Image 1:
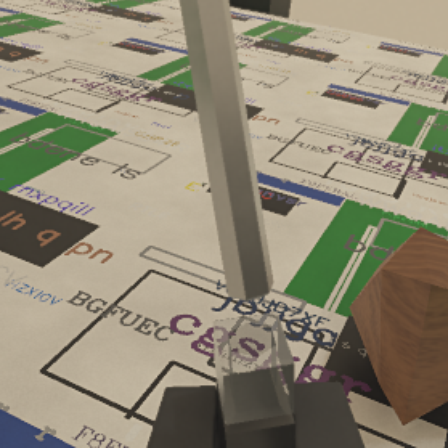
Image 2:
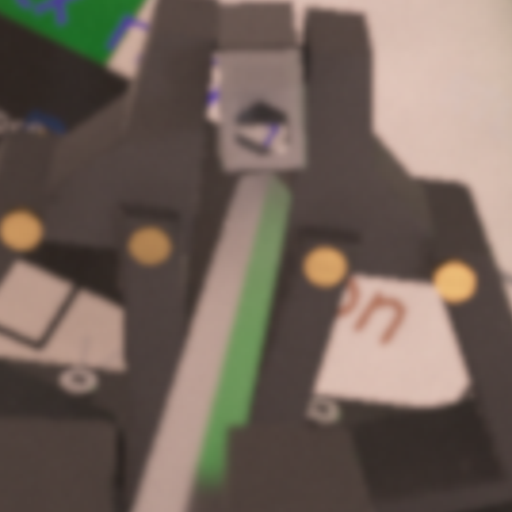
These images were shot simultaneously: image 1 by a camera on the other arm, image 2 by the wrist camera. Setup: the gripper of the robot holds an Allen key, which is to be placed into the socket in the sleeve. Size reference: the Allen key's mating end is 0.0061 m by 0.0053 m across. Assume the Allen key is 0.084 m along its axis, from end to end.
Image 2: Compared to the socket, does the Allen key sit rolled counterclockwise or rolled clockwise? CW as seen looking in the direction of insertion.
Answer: clockwise

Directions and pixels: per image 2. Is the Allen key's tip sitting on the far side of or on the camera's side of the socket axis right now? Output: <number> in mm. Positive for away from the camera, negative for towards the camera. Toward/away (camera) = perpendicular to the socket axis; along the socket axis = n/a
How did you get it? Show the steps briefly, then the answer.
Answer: Image 2: tip at (261, 198), socket at (261, 128)
Image 1: tip at (251, 291), socket at (251, 339)
Let g be the gap along the axis, d the offset away from image 2's camera, and s the offset to the right in image 2
s ≈ -0.3 mm
In image 2 it looks 6.8 mm out along the axis: 0.47 g + 0.88 d = 6.8
In image 1 it looks 5.4 mm out along the axis: 0.77 g - 0.63 d + 0.11 s = 5.4
Solving: g = 9.3 mm, d = 2.8 mm
Final answer: 2.8

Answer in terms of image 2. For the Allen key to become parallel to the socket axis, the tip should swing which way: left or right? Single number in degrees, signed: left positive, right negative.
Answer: 5

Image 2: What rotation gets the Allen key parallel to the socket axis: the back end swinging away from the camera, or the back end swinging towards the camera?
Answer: away

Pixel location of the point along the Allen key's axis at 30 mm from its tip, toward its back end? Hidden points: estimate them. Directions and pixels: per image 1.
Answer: (212, 53)

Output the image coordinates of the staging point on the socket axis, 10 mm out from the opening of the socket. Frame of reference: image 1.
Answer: (250, 274)

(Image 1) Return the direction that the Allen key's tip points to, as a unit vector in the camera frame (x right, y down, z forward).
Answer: [0.16, 0.99, 0.07]

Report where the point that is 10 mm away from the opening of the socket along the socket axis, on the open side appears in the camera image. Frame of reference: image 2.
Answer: (264, 176)

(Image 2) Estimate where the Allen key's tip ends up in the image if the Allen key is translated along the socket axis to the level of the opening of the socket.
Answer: (259, 151)

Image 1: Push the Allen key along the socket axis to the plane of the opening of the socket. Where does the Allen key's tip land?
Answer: (253, 353)

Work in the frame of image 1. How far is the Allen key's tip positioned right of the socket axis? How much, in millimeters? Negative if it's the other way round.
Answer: 0.1
